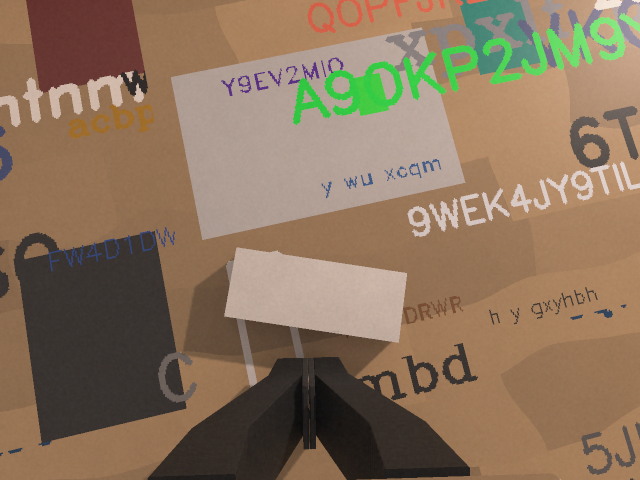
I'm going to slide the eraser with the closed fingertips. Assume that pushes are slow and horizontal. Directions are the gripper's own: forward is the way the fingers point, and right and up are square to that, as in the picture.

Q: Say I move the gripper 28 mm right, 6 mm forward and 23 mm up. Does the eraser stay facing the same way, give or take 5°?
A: No
